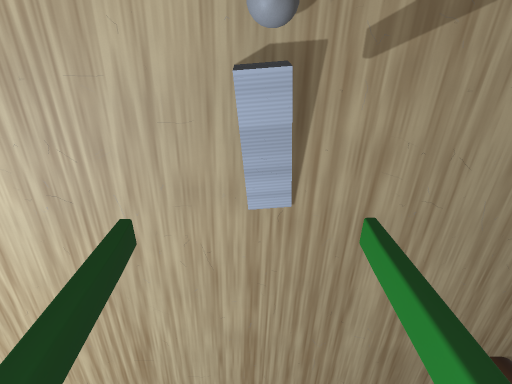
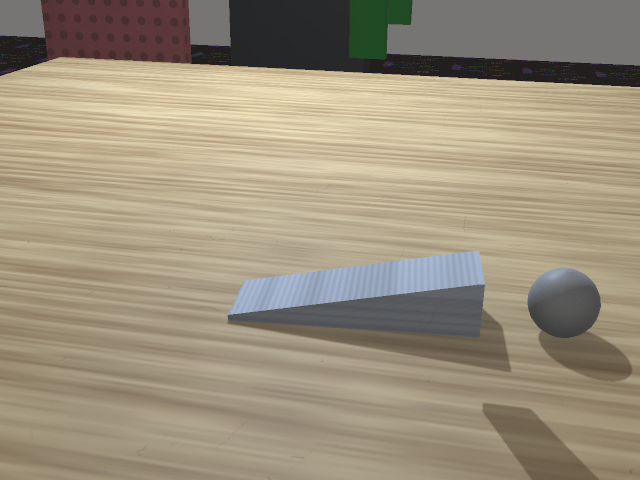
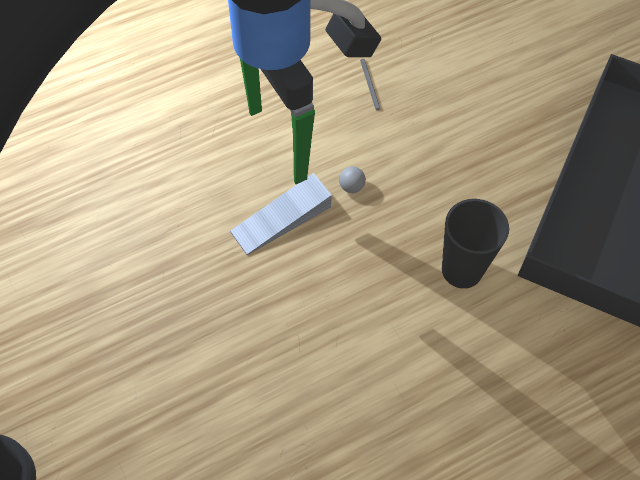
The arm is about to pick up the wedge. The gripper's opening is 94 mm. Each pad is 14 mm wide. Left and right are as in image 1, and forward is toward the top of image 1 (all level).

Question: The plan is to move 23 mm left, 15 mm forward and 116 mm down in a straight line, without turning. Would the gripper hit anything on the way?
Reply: Yes.
